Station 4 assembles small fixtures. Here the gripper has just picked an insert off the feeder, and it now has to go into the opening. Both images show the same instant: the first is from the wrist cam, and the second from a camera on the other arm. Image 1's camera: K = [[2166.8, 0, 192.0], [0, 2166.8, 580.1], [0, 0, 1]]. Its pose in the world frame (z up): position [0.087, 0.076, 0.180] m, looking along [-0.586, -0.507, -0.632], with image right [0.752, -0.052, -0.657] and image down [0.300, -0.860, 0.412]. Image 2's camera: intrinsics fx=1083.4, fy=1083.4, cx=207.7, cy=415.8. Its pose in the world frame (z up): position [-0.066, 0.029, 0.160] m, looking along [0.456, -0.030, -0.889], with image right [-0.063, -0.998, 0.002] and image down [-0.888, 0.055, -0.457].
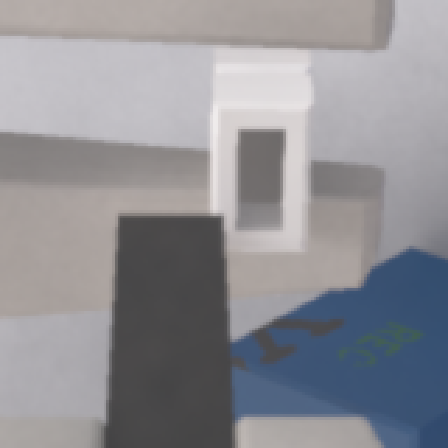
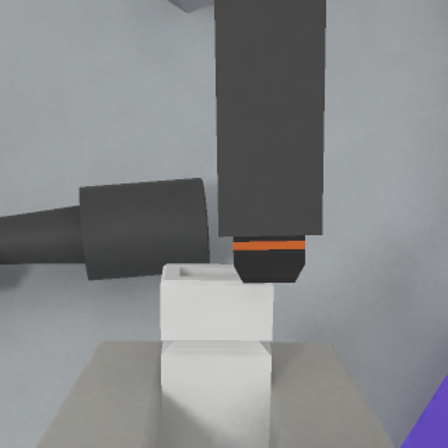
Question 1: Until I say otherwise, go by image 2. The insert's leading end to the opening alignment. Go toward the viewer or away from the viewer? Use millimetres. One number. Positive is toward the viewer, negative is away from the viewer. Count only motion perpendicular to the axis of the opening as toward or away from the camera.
-6

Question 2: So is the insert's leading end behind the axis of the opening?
No

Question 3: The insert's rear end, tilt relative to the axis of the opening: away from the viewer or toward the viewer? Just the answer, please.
Away

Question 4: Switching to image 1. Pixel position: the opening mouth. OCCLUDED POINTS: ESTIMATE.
[260, 180]

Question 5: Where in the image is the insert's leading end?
[170, 249]

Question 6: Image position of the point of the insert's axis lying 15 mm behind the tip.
[170, 343]

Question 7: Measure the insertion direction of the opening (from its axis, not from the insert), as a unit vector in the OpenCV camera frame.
[0.02, -0.55, 0.84]

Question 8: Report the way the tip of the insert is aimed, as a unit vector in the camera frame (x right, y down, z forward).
[-0.01, -0.52, 0.85]

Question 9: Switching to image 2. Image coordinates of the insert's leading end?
[268, 280]

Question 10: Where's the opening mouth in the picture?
[217, 272]

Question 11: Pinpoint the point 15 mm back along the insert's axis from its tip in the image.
[268, 113]

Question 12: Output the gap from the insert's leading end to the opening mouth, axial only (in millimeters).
1

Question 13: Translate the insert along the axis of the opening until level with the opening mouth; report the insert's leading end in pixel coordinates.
[268, 290]

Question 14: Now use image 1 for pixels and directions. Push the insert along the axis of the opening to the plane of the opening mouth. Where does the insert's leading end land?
[171, 244]

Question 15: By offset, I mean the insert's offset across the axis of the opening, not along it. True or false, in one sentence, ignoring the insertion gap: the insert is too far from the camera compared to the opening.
True, it is too far from the camera.

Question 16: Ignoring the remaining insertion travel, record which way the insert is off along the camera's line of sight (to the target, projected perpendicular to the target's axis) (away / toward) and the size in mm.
Away, 5 mm

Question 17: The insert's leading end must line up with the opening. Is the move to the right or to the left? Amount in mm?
6 mm right

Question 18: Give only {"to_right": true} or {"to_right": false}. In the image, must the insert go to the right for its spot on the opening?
{"to_right": true}
